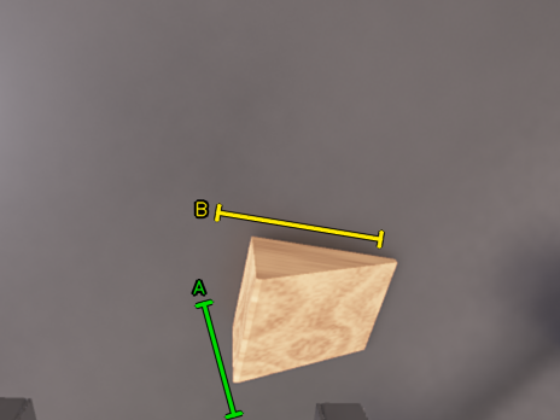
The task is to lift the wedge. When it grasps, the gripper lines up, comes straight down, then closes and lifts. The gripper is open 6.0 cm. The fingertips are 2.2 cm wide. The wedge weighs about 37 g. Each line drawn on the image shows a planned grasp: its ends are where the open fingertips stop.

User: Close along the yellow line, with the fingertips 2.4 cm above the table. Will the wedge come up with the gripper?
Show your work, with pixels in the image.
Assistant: Open fingertips: (218, 212) and (380, 239)
Way in: clear.
Between the pads: nothing. They close 0.6 cm to the side of it.
Answer: No.
